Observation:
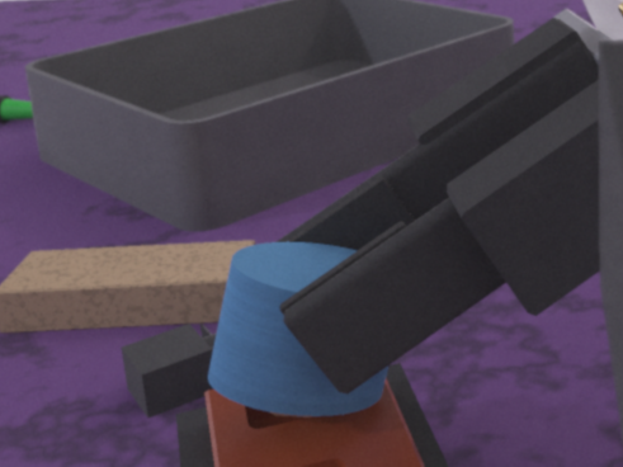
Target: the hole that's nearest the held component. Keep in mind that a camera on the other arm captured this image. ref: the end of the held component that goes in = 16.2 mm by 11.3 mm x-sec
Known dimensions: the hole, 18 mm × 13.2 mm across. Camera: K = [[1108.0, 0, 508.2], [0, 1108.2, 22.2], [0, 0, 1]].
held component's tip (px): (291, 408)
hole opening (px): (288, 404)
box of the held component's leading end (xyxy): [271, 399, 311, 417]
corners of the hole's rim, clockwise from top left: (242, 397), (325, 378), (335, 410), (249, 431)
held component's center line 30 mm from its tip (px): (319, 280)
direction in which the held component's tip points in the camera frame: [-0.23, 0.95, 0.21]
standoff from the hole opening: 1 mm
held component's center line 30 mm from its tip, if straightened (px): (276, 279)
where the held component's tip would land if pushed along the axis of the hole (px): (292, 414)

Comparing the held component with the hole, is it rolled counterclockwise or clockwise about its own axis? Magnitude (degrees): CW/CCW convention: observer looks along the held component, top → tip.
clockwise, 4°

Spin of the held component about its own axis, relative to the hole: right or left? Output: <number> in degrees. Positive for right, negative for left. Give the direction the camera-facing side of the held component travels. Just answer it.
-4

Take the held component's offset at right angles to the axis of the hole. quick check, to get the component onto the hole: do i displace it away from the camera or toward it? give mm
away from the camera, 4 mm

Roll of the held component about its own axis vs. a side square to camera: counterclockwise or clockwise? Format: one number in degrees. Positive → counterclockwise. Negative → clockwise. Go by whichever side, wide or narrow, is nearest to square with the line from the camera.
11

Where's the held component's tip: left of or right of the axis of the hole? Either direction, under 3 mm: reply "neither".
neither

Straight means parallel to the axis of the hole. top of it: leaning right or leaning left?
right

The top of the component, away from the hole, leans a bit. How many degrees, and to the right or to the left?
17° to the right
